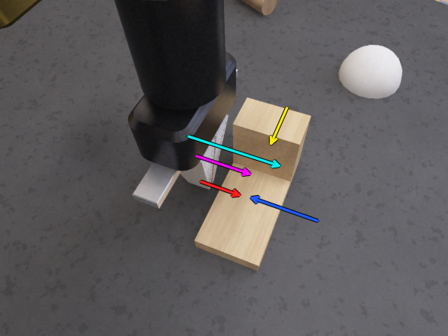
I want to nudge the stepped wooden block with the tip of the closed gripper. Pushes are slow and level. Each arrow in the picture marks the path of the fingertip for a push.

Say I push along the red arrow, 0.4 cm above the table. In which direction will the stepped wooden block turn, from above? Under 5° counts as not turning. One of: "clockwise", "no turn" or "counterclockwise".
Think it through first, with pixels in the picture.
The push goes from [201, 181] to [239, 195].
In the picture, it goes mostly right.
The center of mass is at [260, 168]. Projected to the push's height, it's at [259, 179].
The push's line passes below the center of mass.
Pushing right, below the center of mass, turns it counterclockwise.
Answer: counterclockwise
